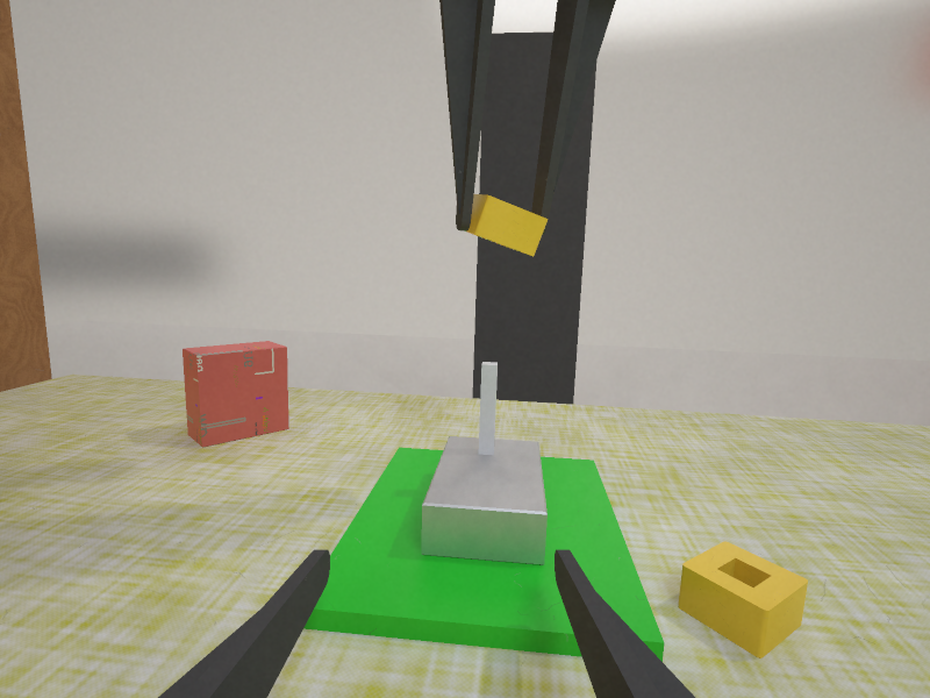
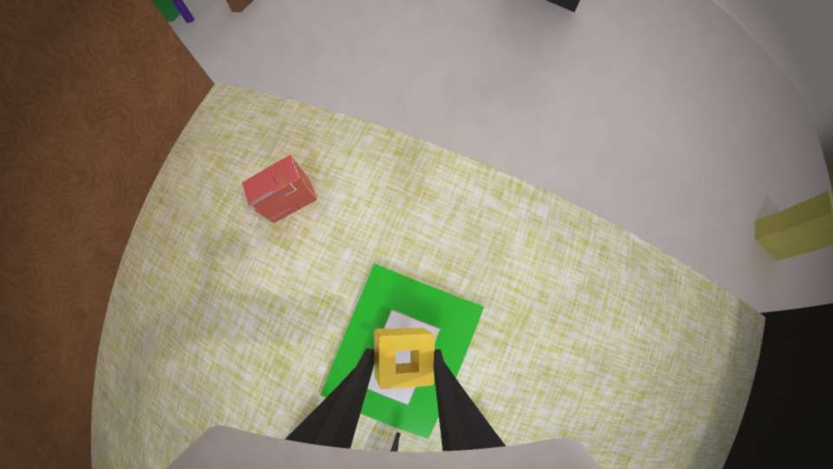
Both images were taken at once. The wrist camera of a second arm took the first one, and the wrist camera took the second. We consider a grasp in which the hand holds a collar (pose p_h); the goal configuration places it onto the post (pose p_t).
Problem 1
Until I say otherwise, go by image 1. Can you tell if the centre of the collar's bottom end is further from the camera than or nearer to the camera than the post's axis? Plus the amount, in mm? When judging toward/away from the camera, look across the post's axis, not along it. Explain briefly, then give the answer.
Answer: Leading end at x=494, y=242, post at x=489, y=363
Gap along the axis ≈ 62.9 mm
Pushed straight on, it lands at x=490, y=362
Its miss has a component of 0.9 px further from the camera
Scale that way ≈ 0.37 px/mm
Offset = 0.9 / 0.37 = 2.4 mm
So: 2.4 mm further
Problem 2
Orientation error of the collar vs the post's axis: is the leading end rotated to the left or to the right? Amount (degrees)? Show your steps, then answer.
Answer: Leading end at x=494, y=242
10 mm back along its center line: x=501, y=223
If it were straight, that would be at x=495, y=222
The difference has a component of 6.2 px to the right
At about 1.97 px/mm, that's 6.2 / 1.97 = 3.1 mm
Its rear end leans asin(3.1 / 10) = 18° that way, so its leading end points to the left
So: 18 degrees left
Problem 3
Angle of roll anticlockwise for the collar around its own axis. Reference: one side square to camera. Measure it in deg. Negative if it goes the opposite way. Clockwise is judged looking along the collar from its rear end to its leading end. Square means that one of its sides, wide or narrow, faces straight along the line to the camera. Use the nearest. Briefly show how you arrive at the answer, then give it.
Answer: Across its leading end, its midline runs from x=465, y=231 to x=522, y=252
Square to the camera, that would run from x=464, y=231 to x=524, y=253
So it's rolled about 19° anticlockwise
So: 19
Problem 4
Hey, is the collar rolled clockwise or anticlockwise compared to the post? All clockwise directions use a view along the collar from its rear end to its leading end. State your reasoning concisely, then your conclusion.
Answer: Across its leading end, its midline runs from x=465, y=231 to x=522, y=252
Matched to the post, that would run from x=464, y=231 to x=525, y=253
So it's rolled about 22° anticlockwise
So: Anticlockwise
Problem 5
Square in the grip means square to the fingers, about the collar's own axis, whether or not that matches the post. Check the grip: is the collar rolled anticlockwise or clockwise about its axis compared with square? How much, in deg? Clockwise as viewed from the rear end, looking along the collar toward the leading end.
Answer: 1 degree clockwise
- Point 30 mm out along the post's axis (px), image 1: x=492, y=306
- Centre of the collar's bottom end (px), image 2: x=399, y=353
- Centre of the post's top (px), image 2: x=402, y=344
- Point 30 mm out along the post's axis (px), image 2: x=400, y=349
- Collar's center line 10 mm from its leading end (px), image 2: x=403, y=357
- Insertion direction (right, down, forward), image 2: [0.00, 0.24, 0.97]
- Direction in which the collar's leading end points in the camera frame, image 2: [-0.29, 0.10, 0.95]
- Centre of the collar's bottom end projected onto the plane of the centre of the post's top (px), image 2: x=403, y=342
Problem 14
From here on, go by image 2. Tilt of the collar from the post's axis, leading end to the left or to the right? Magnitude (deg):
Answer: 17 degrees left
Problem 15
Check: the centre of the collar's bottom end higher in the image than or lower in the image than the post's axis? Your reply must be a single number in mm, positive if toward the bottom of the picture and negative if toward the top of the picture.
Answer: -2.3
